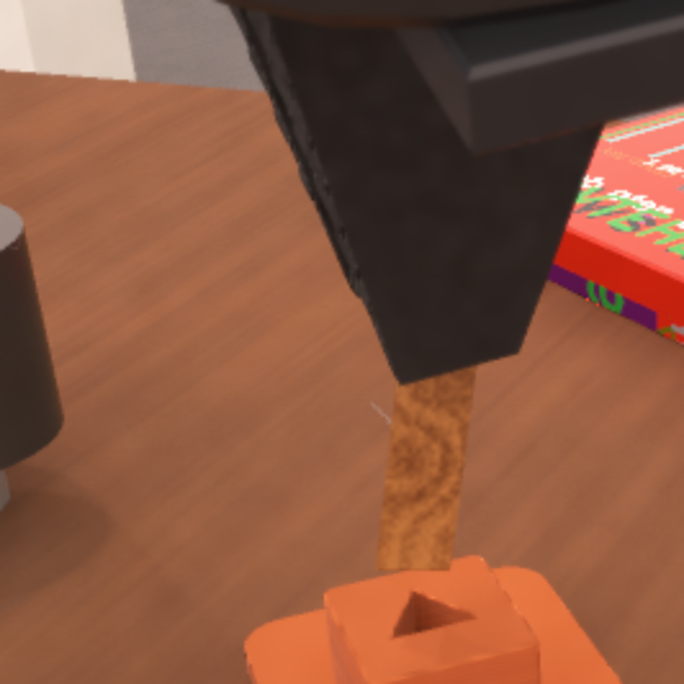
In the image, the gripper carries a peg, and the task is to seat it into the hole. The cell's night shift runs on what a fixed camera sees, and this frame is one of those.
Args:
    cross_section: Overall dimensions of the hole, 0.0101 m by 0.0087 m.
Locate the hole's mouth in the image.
(427, 614)
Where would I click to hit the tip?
(408, 562)
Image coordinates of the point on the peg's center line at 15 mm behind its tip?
(423, 434)
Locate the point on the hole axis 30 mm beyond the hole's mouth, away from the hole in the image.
(400, 366)
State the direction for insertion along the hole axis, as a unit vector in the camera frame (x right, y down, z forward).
[0.07, 0.86, 0.51]
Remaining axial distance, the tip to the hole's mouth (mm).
6.9 mm
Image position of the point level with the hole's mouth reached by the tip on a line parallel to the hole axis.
(414, 616)
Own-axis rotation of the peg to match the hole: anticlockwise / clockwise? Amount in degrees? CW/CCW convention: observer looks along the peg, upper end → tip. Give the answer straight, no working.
5 degrees anticlockwise
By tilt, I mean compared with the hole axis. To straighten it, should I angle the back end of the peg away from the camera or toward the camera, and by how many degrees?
Toward the camera, 4 degrees
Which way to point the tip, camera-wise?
Away from the camera.
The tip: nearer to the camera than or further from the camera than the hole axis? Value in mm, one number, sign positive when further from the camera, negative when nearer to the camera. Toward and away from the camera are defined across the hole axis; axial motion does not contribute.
-0.1
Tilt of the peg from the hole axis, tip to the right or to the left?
Left
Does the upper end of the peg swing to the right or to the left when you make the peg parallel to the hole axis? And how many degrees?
12 degrees left
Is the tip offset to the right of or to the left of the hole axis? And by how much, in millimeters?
1.5 mm left
